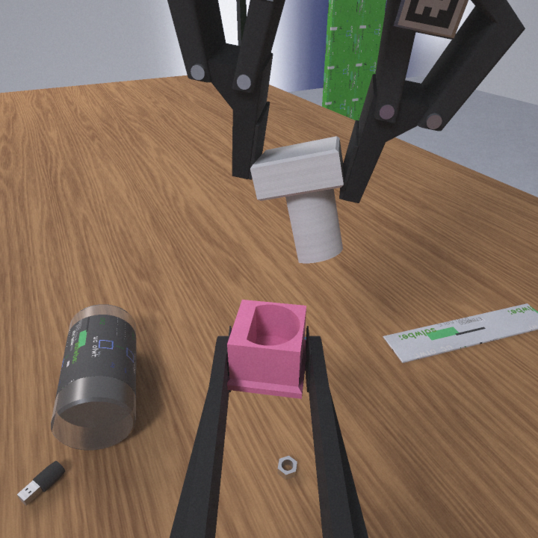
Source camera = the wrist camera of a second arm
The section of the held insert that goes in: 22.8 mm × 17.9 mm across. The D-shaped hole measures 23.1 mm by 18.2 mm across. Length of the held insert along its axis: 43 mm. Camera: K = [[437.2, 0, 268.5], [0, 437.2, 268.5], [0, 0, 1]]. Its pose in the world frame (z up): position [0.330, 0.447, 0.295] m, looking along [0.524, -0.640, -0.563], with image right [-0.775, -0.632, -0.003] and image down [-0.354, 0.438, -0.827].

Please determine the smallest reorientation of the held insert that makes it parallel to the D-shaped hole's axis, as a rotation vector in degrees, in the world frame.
[0, -16, 0]
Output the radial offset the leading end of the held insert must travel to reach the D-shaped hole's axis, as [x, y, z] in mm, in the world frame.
[-5.9, 38.7, 0.2]
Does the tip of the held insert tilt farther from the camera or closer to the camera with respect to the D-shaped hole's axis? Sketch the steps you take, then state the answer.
If it were straight, the held insert would be seen about 59° from end-on
It's seen about 68° from end-on
Its tail end leans 68 - 59 = 9° farther from the camera, so its tip points closer to the camera
Answer: closer
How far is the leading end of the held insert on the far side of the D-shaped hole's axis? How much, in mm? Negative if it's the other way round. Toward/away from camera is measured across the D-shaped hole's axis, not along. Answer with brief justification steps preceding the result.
Tip at (315, 251), D-shaped hole at (269, 323)
Gap along the axis ≈ 10.7 mm
Pushed straight in, it lands at (314, 272)
Its miss has a component of 52.7 px farther from the camera
Scale that way ≈ 1.51 px/mm
Offset = 52.7 / 1.51 = 34.9 mm
Answer: 34.9
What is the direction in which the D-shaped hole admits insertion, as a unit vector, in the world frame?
[0.00, 0.01, -1.00]
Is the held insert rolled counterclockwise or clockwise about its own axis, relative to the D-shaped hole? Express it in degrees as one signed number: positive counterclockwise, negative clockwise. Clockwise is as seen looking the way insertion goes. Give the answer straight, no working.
1
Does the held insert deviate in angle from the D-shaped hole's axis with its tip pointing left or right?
right
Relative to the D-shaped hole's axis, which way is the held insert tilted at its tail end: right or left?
left
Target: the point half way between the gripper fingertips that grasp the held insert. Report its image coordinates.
(298, 174)
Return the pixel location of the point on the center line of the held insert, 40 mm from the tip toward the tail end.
(298, 157)
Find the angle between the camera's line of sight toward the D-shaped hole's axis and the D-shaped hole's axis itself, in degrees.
49°
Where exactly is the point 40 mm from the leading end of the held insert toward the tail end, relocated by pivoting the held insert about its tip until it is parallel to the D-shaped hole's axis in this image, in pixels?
(322, 159)
